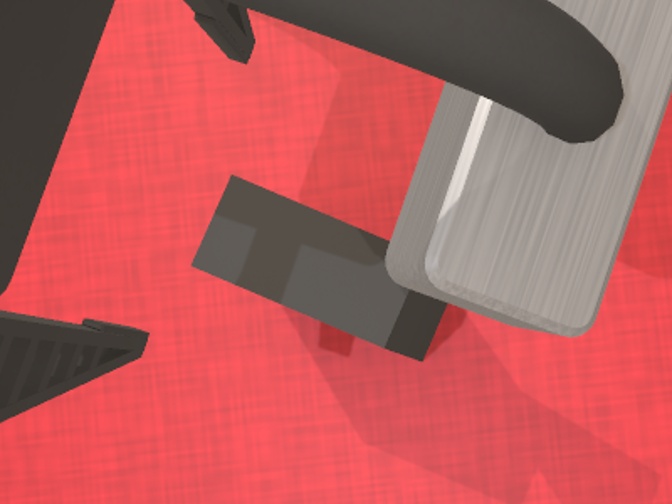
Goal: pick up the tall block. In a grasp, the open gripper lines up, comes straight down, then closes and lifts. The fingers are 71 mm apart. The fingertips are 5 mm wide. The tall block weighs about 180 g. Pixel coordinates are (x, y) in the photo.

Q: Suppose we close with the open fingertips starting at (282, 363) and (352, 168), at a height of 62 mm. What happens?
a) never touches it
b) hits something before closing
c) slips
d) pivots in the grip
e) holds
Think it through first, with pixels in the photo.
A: Way in: clear.
The fingers overlap it by 44 mm from their tips.
Width at the pads: 29 mm
Once gripped, the pads press on it head-on.
Weight: about 180 g
Center of mass: (340, 281), 7 mm horizontally from the middle of where it's gripped
The pads can hold that.
Answer: e
